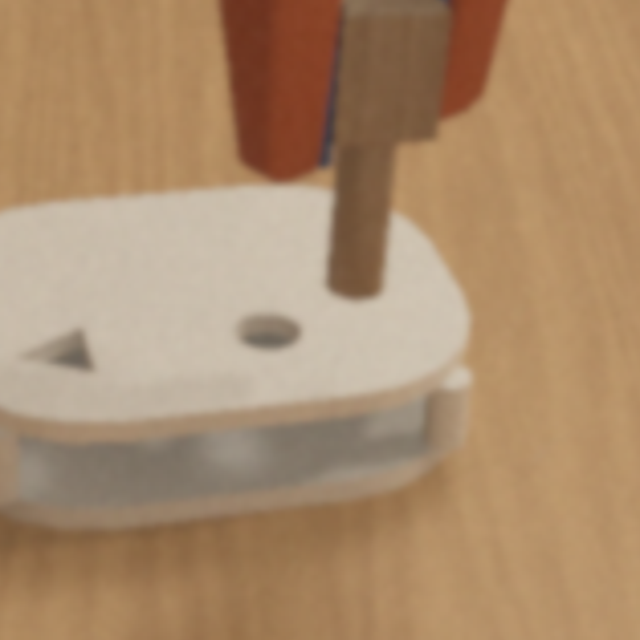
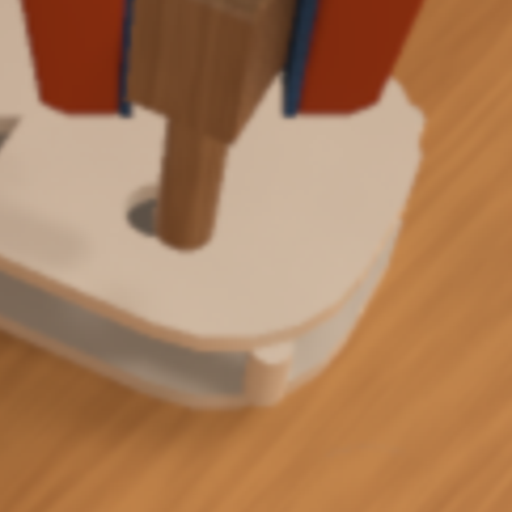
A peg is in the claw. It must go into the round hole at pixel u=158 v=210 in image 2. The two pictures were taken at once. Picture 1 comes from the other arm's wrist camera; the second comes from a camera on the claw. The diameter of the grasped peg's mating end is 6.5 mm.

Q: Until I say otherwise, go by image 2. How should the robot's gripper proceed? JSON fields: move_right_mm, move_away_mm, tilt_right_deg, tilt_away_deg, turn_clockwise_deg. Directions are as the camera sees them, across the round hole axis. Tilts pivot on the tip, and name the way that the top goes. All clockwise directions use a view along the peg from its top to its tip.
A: {"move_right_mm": -3.0, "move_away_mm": 11.0, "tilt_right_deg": -2, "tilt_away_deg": 0, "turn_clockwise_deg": 0}
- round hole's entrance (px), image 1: (267, 331)
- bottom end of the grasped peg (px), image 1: (354, 285)
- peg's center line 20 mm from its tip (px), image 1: (369, 121)
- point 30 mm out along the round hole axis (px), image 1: (279, 96)
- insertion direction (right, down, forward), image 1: [-0.05, 0.89, 0.44]
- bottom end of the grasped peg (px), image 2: (184, 226)
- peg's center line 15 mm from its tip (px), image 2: (199, 124)
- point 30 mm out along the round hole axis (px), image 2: (175, 2)
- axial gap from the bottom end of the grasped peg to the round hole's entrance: 10.7 mm
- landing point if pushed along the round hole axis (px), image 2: (177, 290)
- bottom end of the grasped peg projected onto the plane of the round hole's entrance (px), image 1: (348, 368)
